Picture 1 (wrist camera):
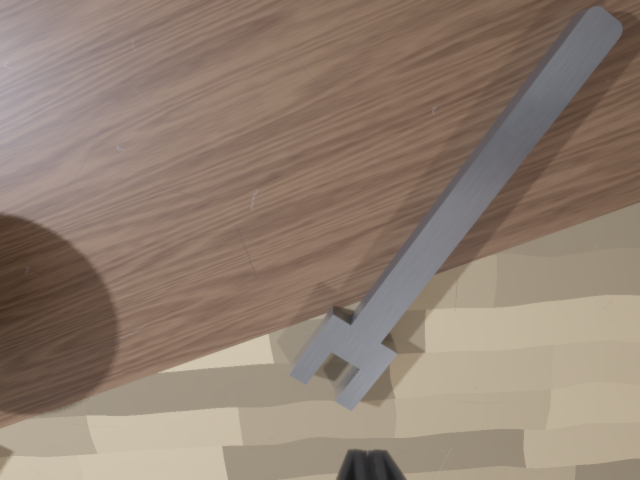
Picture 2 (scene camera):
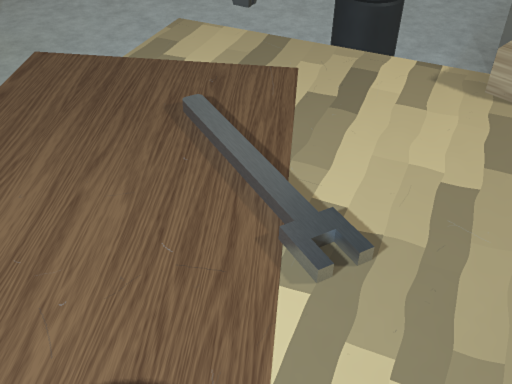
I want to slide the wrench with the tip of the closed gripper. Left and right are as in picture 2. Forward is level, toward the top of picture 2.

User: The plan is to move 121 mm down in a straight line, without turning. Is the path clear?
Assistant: Yes
